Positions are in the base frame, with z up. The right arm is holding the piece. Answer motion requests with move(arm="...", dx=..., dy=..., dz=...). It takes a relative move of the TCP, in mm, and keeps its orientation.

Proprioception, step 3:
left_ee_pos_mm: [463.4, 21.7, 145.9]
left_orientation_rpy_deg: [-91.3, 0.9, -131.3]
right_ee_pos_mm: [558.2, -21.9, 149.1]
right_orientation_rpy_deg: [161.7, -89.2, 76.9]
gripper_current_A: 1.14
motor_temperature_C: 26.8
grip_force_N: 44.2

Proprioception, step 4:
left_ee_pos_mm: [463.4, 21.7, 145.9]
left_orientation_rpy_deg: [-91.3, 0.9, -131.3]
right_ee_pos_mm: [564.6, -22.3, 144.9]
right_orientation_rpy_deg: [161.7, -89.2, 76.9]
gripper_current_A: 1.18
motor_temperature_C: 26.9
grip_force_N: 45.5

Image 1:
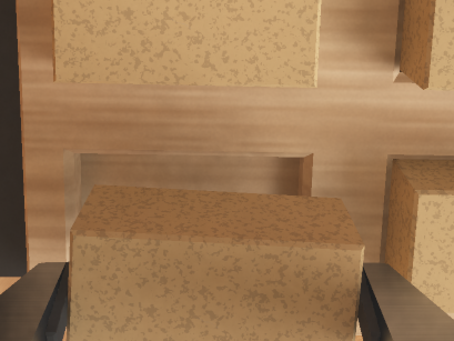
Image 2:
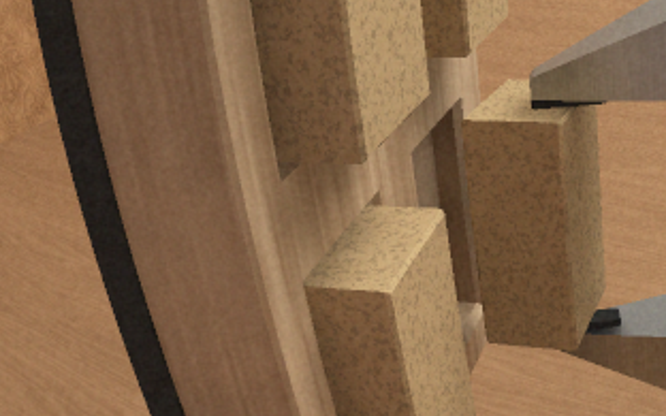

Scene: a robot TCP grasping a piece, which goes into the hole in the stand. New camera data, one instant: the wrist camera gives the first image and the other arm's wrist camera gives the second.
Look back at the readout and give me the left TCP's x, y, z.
[463.4, 21.7, 145.9]
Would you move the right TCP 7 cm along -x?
move(arm="right", dx=-70.0, dy=0.0, dz=0.0)
